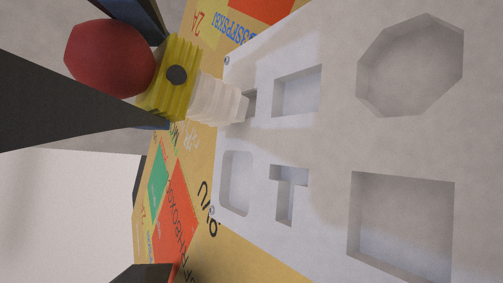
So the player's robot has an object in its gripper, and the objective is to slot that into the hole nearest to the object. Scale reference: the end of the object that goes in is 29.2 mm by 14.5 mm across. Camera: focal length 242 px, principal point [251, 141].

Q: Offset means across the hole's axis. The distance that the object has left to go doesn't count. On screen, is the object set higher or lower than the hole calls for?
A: lower

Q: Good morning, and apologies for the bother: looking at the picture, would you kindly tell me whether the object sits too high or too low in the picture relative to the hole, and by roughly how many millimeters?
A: Too low, by 5.2 mm

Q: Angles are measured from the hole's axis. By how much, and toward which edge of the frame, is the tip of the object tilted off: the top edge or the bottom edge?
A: 10° toward the bottom edge

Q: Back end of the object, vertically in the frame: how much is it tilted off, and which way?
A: 10°, up
